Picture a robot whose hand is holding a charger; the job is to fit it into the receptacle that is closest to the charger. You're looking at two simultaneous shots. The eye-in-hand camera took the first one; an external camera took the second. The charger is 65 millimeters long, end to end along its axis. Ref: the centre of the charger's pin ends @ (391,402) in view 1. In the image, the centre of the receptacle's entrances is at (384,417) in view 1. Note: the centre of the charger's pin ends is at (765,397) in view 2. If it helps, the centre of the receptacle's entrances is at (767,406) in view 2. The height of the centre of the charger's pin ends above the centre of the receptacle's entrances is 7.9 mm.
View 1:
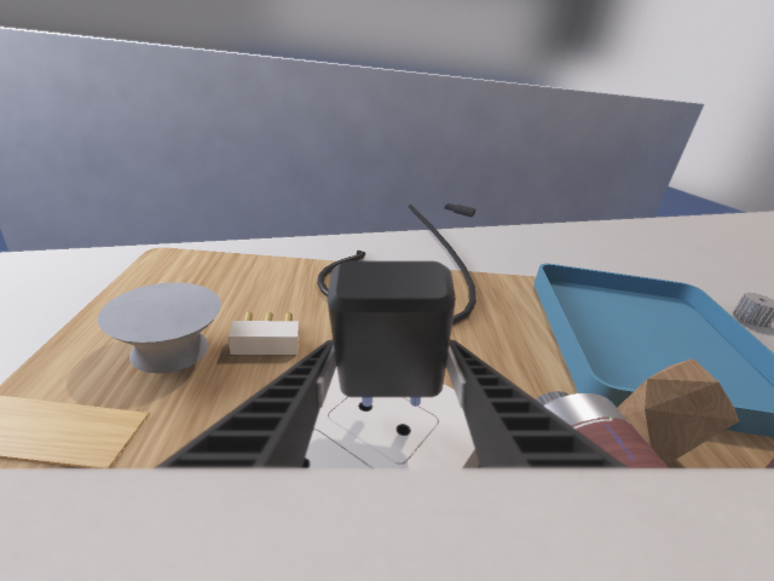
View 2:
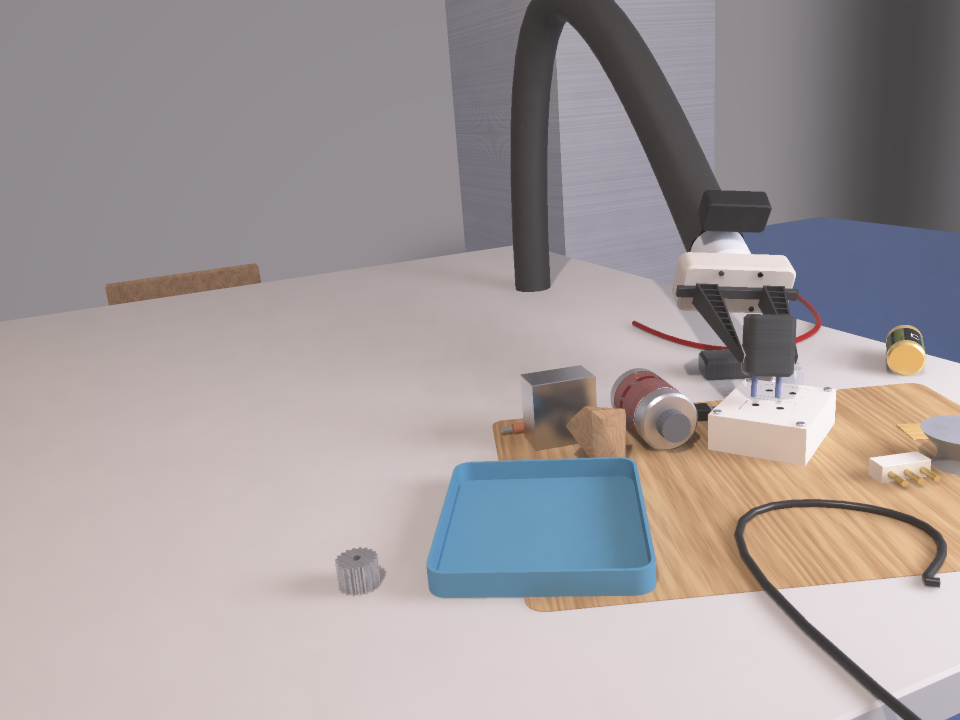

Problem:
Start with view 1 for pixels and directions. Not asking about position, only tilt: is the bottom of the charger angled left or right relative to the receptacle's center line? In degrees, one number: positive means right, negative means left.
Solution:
5
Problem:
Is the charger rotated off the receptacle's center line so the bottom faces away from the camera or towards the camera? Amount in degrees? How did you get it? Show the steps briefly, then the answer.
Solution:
Bottom at (391,402)
50 mm back along its center line: (391,314)
If it were straight, that would be at (407,294)
The difference has a component of 18.5 px towards the camera
At about 1.59 px/mm, that's 18.5 / 1.59 = 11.6 mm
Its upper end leans asin(11.6 / 50) = 13° that way, so its bottom points away from the camera
Answer: away, 13°
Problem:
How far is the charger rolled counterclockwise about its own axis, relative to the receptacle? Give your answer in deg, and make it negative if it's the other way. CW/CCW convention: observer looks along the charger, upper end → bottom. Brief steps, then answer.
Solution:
Across its bottom, its midline runs from (362,402) to (420,402)
Matched to the receptacle, that would run from (368,388) to (415,417)
So it's rolled about 36° counterclockwise
Answer: 36
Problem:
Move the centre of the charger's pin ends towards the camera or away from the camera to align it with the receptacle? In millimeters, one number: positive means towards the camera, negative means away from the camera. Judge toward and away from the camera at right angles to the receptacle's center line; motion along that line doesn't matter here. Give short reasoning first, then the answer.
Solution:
View 1: bottom at (391,402), receptacle at (384,417)
View 2: bottom at (765,397), receptacle at (767,406)
Let g be the gap along the axis, d the offset away from view 1's camera, and s the offset to the right in view 1
s ≈ 2.0 mm
In view 1 it looks 6.2 mm out along the axis: 0.69 g + 0.72 d - 0.01 s = 6.2
In view 2 it looks 6.9 mm out along the axis: 0.94 g - 0.34 d - 0.08 s = 6.9
Solving: g = 7.9 mm, d = 1.1 mm
Answer: 1.1
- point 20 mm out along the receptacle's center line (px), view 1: (389,380)
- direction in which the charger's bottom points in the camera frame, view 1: [0.00, 0.73, 0.68]
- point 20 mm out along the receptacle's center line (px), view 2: (768,382)
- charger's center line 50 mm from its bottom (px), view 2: (769,334)
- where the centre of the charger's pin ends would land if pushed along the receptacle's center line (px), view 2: (765,407)
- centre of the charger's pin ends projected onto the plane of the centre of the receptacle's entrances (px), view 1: (389,416)
